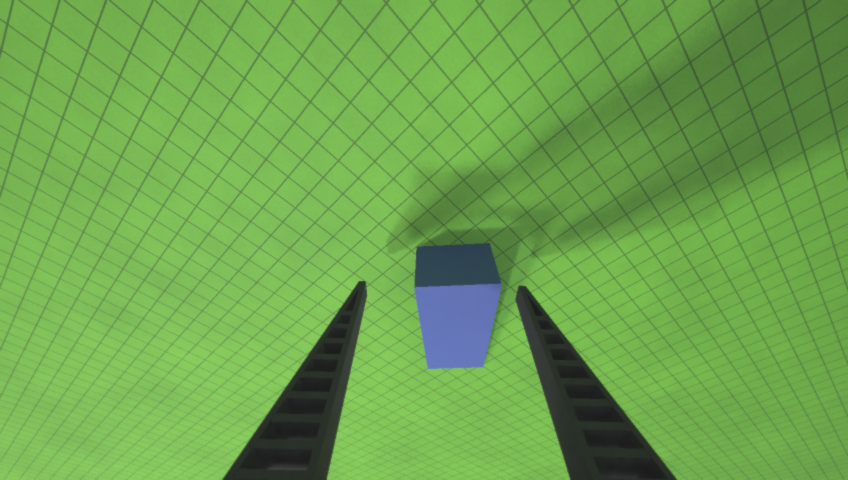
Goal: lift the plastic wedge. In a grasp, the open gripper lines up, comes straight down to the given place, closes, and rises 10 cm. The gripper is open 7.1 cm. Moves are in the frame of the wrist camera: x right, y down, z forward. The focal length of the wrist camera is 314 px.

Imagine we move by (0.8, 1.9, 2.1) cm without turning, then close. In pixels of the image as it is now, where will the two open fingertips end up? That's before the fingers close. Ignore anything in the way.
(389, 317) and (520, 320)

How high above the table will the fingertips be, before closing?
1.6 cm

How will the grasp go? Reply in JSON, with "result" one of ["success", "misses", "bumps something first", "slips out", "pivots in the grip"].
{"result": "success"}
